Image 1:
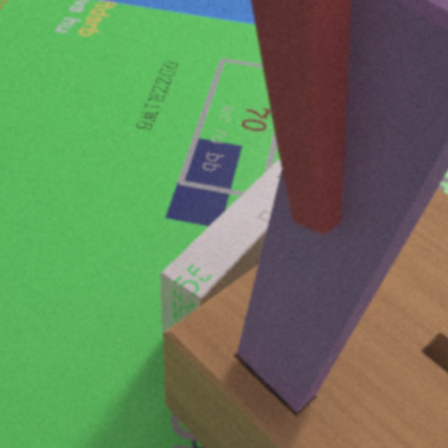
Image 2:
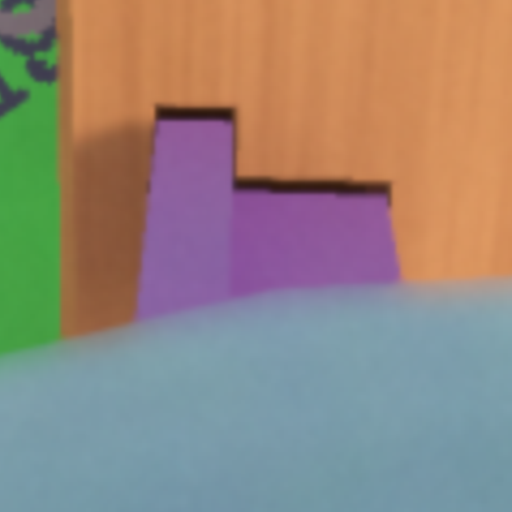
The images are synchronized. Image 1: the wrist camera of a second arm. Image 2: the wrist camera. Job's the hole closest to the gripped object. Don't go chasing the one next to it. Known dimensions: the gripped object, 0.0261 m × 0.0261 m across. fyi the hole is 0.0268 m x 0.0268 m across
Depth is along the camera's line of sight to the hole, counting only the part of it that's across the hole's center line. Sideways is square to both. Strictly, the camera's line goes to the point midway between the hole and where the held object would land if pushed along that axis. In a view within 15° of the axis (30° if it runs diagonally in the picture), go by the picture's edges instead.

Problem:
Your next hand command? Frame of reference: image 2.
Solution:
It's lined up and straight, so slide it straight in.
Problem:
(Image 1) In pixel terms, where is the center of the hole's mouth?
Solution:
(293, 359)
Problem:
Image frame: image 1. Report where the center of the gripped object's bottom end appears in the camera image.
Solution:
(294, 359)
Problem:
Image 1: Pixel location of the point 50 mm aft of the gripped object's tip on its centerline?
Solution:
(336, 263)
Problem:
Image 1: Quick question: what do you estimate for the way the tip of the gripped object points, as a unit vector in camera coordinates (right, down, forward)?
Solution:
[-0.05, 0.52, 0.85]
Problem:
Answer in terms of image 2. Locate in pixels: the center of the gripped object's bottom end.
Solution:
(269, 227)
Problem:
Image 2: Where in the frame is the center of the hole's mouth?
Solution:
(268, 223)
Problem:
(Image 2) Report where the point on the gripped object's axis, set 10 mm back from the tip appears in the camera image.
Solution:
(270, 264)
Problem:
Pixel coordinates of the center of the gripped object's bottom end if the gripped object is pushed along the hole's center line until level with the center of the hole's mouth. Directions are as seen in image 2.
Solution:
(269, 225)
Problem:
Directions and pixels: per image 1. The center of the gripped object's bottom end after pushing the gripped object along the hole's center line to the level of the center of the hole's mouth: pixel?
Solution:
(293, 360)
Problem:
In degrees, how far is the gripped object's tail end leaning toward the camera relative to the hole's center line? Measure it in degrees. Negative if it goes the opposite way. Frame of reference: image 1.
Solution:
+1
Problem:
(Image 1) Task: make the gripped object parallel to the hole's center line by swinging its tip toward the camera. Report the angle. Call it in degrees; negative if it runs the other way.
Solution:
+1
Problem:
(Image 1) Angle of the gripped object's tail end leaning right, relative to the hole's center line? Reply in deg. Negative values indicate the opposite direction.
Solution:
+1
